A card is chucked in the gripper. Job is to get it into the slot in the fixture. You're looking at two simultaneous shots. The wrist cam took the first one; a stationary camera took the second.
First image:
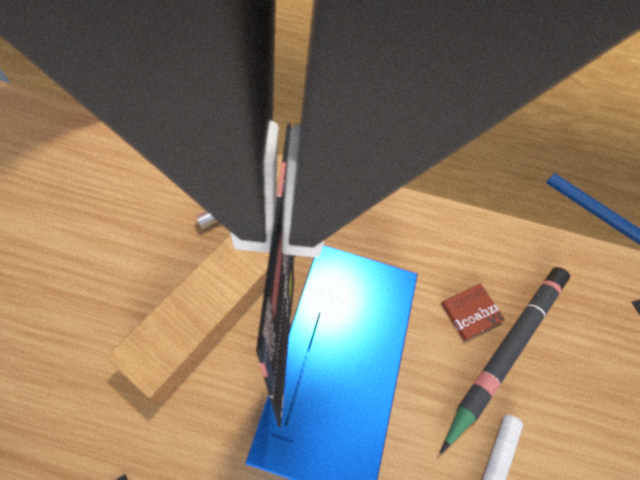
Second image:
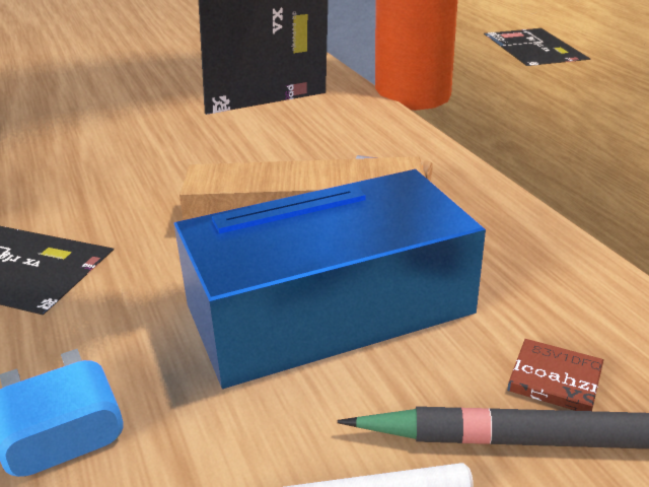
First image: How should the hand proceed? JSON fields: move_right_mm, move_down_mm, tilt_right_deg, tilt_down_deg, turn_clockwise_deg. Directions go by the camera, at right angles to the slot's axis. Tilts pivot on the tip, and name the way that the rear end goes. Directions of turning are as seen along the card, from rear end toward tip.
{"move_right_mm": 8.4, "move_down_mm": -1.6, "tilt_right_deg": 2, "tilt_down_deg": 5, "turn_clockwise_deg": 13}

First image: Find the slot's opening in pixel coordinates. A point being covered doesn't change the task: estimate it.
x=304, y=365

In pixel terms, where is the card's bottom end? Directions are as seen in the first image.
x=287, y=349

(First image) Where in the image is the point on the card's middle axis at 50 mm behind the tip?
x=282, y=293

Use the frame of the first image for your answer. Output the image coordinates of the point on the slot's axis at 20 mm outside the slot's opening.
x=306, y=356

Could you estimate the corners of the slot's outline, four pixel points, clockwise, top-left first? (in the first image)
x=318, y=313, x=320, y=314, x=287, y=423, x=285, y=422

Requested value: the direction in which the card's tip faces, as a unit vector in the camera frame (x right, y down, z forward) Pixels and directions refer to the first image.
[-0.04, 0.53, 0.84]

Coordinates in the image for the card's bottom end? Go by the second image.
x=268, y=103

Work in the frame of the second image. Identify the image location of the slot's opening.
x=290, y=205

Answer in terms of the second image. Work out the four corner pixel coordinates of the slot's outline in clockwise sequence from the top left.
x=228, y=218, x=347, y=191, x=349, y=192, x=229, y=219

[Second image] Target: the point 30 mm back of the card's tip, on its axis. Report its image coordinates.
x=267, y=23

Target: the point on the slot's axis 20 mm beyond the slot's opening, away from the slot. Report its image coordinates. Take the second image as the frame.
x=287, y=161

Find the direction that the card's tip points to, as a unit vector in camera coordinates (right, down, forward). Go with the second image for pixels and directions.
[-0.02, 0.88, 0.47]

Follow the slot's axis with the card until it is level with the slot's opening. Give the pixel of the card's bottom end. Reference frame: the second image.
x=275, y=199

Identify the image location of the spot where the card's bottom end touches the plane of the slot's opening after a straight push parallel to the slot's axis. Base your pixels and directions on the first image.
x=286, y=368

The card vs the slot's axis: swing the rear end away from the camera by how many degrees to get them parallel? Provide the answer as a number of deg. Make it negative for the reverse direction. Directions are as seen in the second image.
-5

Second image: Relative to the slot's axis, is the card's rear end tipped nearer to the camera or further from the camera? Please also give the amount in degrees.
Further, 5 deg
